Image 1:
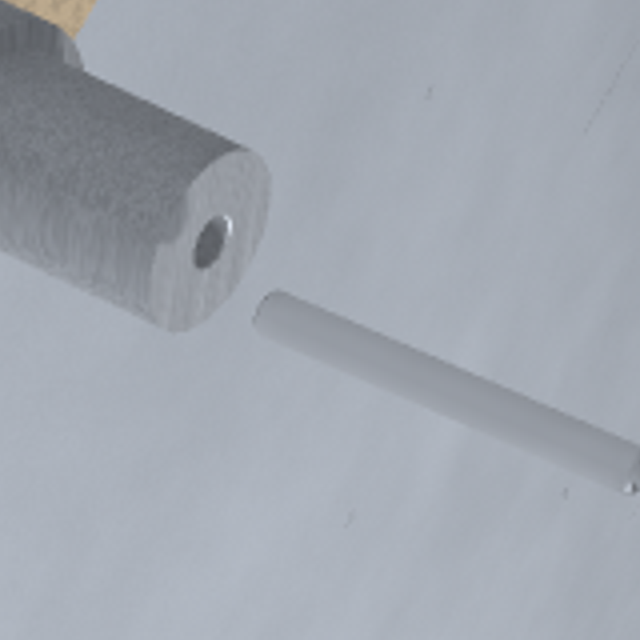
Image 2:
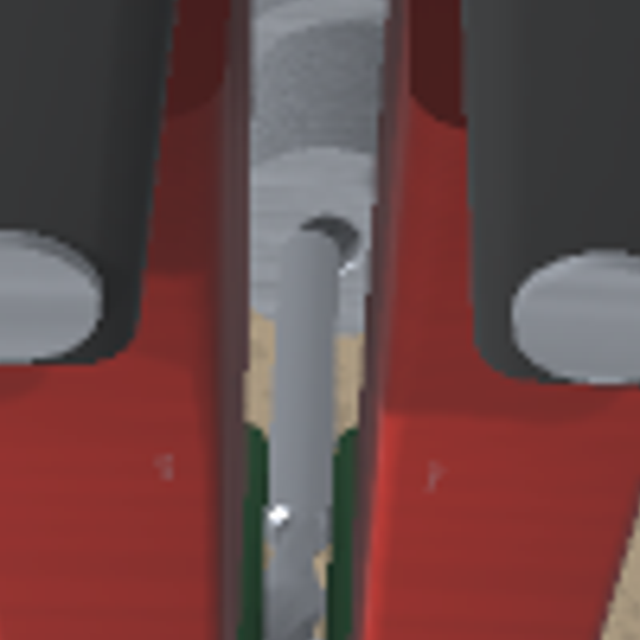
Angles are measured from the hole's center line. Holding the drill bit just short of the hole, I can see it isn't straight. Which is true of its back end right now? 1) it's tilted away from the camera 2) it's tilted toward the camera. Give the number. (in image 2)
2
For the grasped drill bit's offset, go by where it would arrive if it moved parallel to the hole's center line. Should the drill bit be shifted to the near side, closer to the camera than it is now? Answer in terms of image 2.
No
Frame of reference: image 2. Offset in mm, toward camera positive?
3 mm
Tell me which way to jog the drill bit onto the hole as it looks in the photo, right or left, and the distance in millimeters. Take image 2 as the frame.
Right, 1 millimeter
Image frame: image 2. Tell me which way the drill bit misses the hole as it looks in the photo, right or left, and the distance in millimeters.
Left, 1 millimeter
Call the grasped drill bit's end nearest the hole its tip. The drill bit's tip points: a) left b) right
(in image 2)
a
